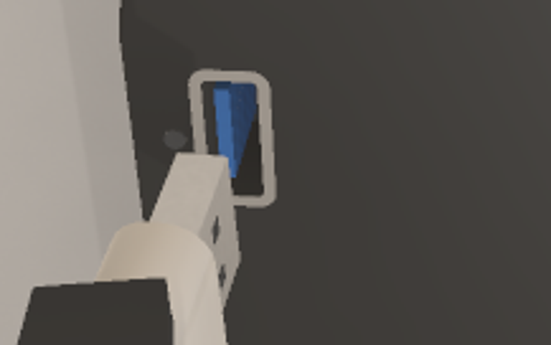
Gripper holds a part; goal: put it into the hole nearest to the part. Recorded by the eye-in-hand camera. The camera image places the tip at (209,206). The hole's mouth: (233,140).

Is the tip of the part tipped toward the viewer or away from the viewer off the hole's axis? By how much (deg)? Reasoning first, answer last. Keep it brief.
Tip at (209,206)
10 mm back along its center line: (179,286)
If it were straight, that would be at (186,281)
The difference has a component of 7.3 px away from the viewer
At about 8.96 px/mm, that's 7.3 / 8.96 = 0.8 mm
Its tail end leans asin(0.8 / 10) = 5° that way, so its tip points toward the viewer
Answer: 5° toward
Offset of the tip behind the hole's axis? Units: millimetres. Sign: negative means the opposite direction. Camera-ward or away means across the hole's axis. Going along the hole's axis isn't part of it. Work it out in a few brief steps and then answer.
Tip at (209,206), hole at (233,140)
Gap along the axis ≈ 8.5 mm
Pushed straight in, it lands at (227,148)
Its miss has a component of 9.2 px away from the viewer
Scale that way ≈ 8.9 px/mm
Offset = 9.2 / 8.9 = 1.0 mm
Answer: 1.0
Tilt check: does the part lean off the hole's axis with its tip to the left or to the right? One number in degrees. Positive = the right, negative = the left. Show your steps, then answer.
Tip at (209,206)
10 mm back along its center line: (179,286)
If it were straight, that would be at (186,281)
The difference has a component of 5.0 px to the left
At about 12.22 px/mm, that's 5.0 / 12.22 = 0.4 mm
Its tail end leans asin(0.4 / 10) = 2° that way, so its tip points to the right
Answer: 2
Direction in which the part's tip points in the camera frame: [0.26, -0.71, 0.65]
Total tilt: 5°
